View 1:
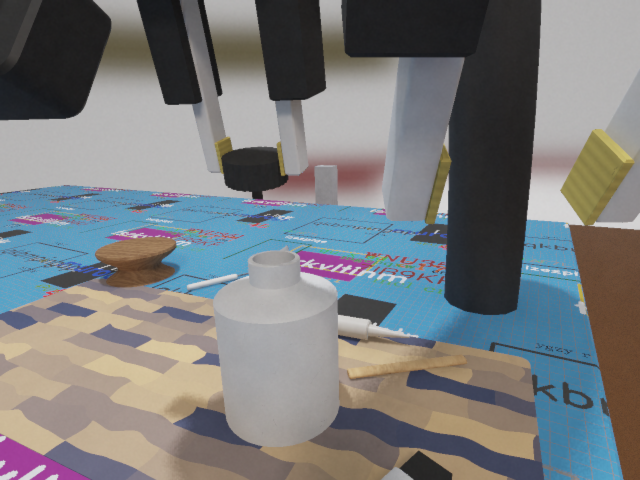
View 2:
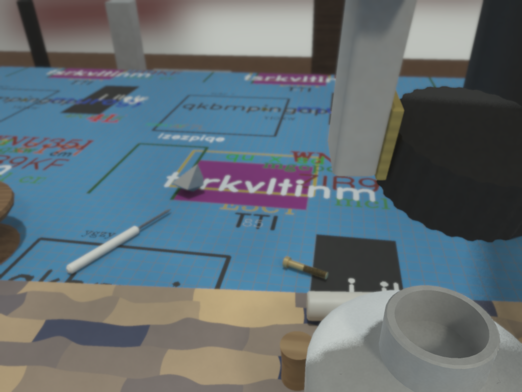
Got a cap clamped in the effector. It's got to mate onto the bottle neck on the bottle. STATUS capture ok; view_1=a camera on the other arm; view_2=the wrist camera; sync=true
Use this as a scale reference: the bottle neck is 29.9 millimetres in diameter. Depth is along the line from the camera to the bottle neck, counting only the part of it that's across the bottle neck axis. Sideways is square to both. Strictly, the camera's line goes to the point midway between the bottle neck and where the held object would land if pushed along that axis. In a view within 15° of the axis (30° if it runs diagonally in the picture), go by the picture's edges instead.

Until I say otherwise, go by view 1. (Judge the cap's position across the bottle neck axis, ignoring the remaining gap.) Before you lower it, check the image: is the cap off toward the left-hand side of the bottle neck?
Yes
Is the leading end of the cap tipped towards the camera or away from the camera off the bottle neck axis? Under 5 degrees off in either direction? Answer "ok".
away
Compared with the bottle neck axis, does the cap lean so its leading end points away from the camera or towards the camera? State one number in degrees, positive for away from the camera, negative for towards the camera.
13
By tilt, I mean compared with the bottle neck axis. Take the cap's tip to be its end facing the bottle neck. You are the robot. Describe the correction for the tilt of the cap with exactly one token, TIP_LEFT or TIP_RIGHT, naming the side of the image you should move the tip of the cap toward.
TIP_LEFT
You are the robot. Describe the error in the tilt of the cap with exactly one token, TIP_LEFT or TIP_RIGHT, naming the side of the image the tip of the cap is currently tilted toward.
TIP_RIGHT
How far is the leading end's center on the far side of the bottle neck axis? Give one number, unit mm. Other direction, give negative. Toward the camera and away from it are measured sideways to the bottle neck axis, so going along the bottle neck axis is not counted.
1.8
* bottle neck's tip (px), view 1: (273, 257)
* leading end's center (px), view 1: (257, 180)
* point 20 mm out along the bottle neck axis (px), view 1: (271, 224)
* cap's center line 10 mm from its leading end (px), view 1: (255, 162)
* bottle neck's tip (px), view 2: (440, 321)
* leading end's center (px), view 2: (452, 182)
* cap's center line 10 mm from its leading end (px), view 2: (471, 145)
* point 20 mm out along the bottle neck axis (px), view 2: (456, 264)
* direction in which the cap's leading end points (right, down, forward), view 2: [-0.07, 0.73, 0.68]
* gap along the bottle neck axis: 44.7 mm
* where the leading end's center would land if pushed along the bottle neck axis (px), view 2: (418, 325)
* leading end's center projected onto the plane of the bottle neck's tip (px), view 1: (262, 257)
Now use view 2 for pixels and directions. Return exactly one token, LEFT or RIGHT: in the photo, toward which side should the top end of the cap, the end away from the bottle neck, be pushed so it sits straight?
LEFT
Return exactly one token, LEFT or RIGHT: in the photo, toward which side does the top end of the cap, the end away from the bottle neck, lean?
RIGHT
